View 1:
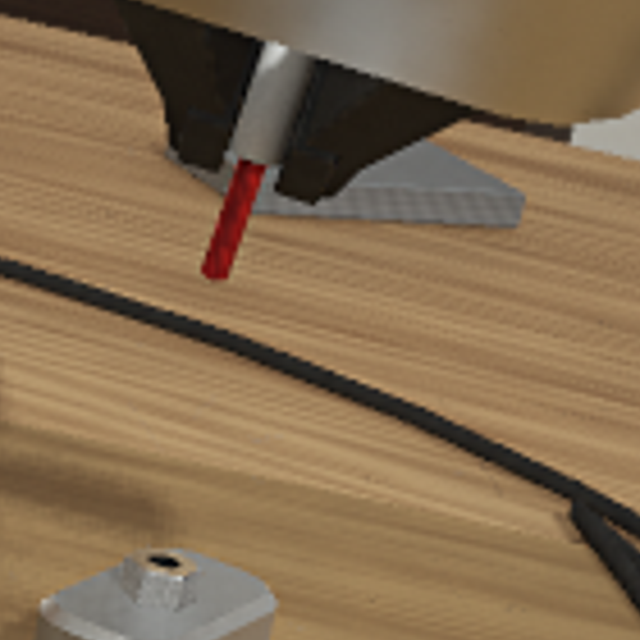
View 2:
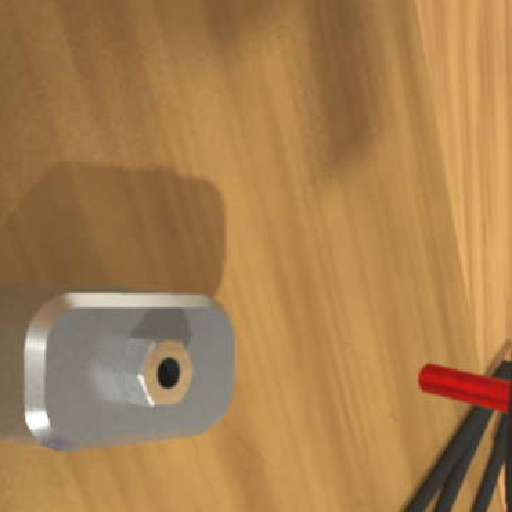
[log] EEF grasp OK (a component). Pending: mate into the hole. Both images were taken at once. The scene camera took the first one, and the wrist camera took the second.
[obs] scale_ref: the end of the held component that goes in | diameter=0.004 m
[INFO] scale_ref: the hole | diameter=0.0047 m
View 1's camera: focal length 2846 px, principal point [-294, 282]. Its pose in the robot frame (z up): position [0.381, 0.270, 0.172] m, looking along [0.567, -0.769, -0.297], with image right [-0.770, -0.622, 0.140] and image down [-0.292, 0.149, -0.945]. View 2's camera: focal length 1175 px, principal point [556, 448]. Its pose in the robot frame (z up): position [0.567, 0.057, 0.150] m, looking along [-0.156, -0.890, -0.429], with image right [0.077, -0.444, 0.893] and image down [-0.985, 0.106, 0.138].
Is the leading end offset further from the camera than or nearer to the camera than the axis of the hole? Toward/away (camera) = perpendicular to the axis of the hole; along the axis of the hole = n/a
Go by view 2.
Further

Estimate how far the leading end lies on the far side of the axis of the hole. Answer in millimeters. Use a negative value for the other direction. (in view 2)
+4

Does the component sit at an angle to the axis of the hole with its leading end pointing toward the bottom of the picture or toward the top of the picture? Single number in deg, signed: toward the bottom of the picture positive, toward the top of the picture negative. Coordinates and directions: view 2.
-5.3

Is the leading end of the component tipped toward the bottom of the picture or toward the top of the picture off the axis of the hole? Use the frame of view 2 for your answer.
Up

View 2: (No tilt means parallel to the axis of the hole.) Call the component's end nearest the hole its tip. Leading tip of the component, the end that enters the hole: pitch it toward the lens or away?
Away
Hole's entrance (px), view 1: [164, 561]
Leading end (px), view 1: [212, 277]
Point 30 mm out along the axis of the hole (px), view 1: [205, 361]
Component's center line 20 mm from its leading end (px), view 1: [259, 142]
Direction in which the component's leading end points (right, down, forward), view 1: [-0.26, 0.92, 0.30]
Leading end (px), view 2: [423, 376]
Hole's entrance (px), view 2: [168, 373]
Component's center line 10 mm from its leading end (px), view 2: [489, 392]
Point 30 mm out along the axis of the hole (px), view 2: [337, 398]
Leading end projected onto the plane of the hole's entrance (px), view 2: [193, 346]
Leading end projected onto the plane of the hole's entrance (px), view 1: [158, 544]
